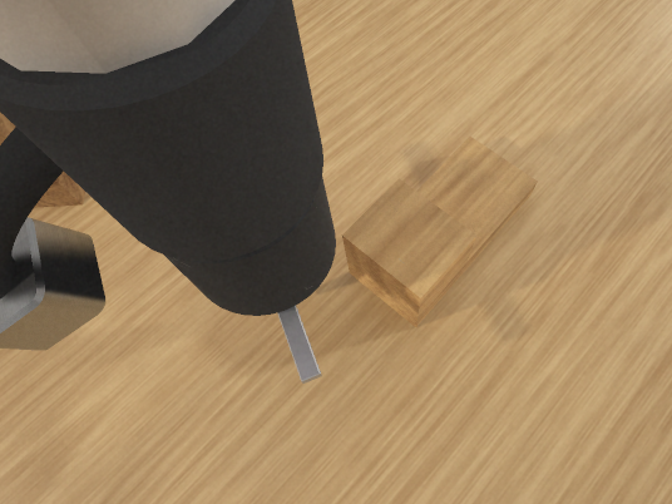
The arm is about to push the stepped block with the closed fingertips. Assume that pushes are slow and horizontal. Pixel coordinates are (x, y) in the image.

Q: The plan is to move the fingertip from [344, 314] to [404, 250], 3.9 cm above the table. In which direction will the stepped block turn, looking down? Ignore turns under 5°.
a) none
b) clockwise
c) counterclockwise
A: a
